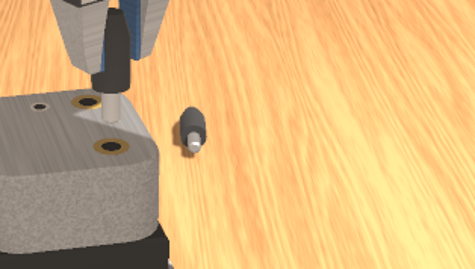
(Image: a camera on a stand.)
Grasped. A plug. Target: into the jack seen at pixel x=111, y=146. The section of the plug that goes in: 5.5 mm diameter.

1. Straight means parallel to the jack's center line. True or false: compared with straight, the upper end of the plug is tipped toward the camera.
False

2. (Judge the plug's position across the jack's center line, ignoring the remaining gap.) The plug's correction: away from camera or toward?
Away from the camera.
